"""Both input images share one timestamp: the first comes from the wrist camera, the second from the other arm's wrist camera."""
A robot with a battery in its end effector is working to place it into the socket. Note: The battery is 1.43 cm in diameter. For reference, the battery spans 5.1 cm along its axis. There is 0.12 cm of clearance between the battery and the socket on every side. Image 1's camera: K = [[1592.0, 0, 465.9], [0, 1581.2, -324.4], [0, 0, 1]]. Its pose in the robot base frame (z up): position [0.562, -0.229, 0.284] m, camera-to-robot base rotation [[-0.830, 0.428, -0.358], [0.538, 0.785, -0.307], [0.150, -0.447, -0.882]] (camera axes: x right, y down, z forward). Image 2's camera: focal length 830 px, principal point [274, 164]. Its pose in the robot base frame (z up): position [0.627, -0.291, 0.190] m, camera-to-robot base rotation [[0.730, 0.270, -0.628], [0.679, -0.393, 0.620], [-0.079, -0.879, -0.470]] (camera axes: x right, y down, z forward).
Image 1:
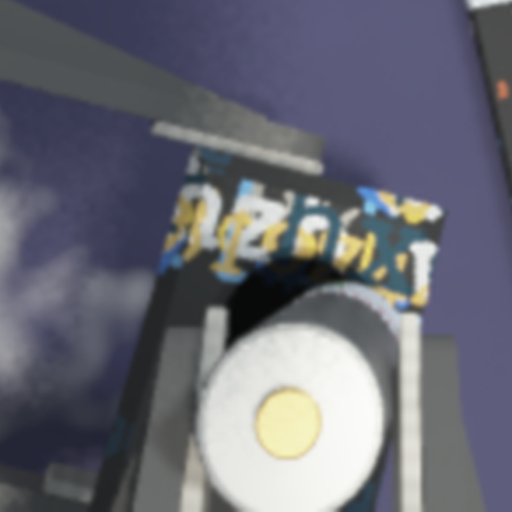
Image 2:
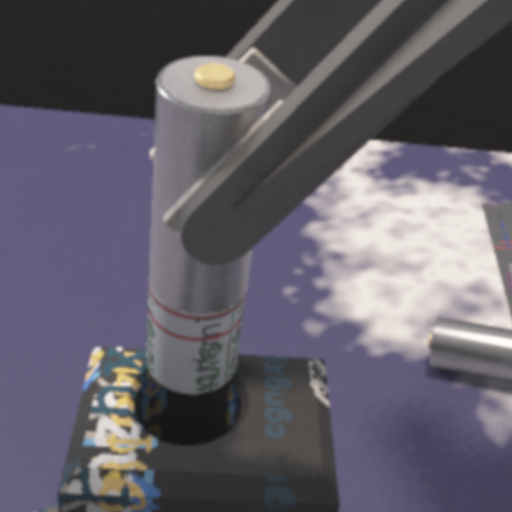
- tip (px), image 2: [192, 359]
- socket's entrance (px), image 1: [294, 338]
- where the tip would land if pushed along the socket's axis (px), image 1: [341, 351]
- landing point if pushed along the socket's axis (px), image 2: [191, 374]
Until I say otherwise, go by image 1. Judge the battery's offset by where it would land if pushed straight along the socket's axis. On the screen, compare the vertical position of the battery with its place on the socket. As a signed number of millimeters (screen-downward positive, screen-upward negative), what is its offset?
+1.3 mm
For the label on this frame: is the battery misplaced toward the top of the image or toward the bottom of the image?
Bottom
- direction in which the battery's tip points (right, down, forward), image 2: [-0.11, 0.82, 0.56]
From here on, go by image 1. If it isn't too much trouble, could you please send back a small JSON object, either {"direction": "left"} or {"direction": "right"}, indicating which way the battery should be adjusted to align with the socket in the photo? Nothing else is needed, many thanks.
{"direction": "left"}
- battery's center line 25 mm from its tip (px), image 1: [319, 382]
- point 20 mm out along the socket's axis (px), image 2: [193, 296]
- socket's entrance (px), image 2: [188, 398]
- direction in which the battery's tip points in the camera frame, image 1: [0.00, 0.31, 0.95]
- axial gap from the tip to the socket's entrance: 0.32 cm
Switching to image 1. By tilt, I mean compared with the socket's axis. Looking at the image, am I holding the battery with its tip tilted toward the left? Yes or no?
No
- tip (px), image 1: [341, 354]
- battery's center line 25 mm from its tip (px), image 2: [202, 236]
